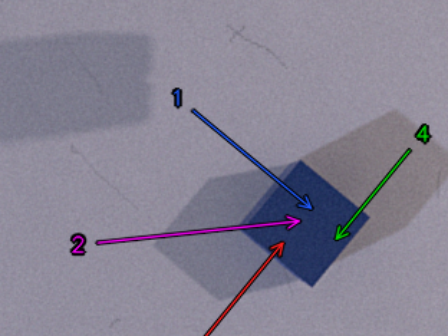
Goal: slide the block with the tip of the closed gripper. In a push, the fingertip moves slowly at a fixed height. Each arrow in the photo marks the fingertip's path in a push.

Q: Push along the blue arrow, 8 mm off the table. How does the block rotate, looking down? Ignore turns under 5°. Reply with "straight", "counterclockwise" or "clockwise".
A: clockwise
